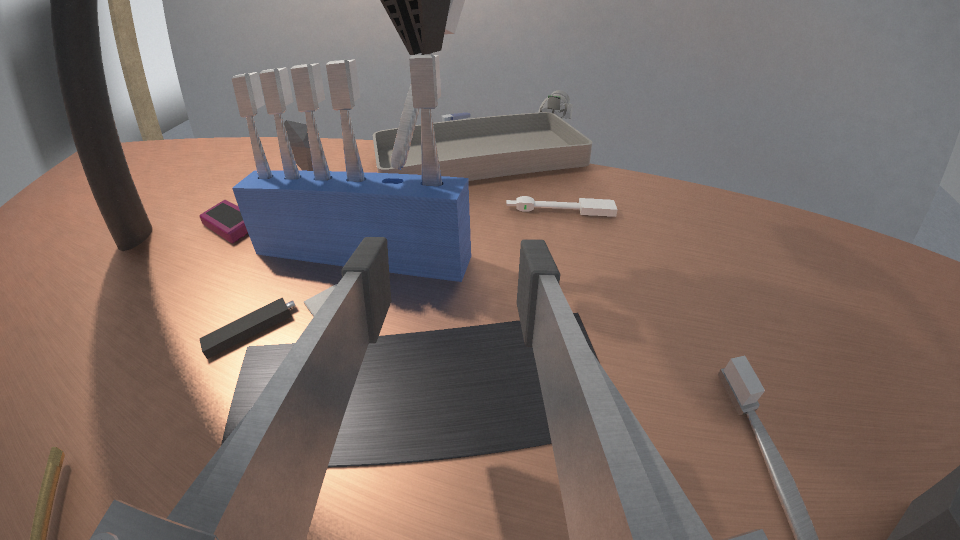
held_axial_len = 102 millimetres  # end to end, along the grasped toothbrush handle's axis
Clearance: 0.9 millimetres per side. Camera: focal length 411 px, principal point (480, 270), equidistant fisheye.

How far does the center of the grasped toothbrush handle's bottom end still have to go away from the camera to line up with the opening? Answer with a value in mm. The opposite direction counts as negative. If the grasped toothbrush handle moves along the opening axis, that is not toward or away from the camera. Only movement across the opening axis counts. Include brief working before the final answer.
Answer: Lower end at (396, 168), opening at (392, 181)
Gap along the axis ≈ 7.4 mm
Pushed straight in, it lands at (398, 181)
Its miss has a component of 0.9 px towards the camera
Scale that way ≈ 0.81 px/mm
Offset = 0.9 / 0.81 = 1.1 mm
Final answer: 1.1
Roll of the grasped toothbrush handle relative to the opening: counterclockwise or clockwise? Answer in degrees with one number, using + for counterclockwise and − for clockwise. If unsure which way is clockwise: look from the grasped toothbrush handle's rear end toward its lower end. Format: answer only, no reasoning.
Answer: -30
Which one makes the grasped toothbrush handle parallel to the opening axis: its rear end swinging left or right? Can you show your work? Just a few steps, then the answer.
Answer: Lower end at (396, 168)
30 mm back along its center line: (410, 113)
If it were straight, that would be at (389, 114)
The difference has a component of 21.2 px right
At about 1.98 px/mm, that's 21.2 / 1.98 = 10.7 mm
Its rear end leans asin(10.7 / 30) = 21° that way, so its lower end points left
Final answer: left
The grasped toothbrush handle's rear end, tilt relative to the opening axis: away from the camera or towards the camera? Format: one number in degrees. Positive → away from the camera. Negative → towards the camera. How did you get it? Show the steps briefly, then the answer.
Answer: If it were straight, the grasped toothbrush handle would be seen about 66° from end-on
It's seen about 86° from end-on
Its rear end leans 86 - 66 = 20° away from the camera, so its lower end points towards the camera
Final answer: 20
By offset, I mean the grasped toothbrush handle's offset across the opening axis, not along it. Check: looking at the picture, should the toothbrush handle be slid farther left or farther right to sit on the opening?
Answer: Farther left
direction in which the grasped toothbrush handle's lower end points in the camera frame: [-0.26, 0.93, 0.25]
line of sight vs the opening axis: 64°
